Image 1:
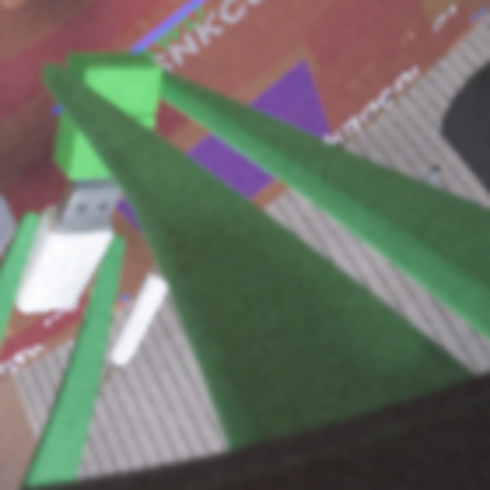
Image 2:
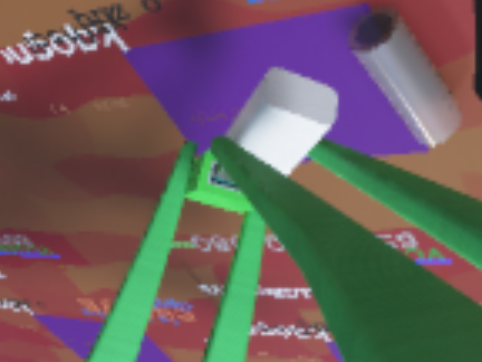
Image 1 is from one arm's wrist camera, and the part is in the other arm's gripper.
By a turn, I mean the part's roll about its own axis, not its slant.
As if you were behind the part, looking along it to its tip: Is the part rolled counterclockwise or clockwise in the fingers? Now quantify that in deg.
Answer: Clockwise, 24 degrees

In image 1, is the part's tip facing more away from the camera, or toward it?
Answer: Toward
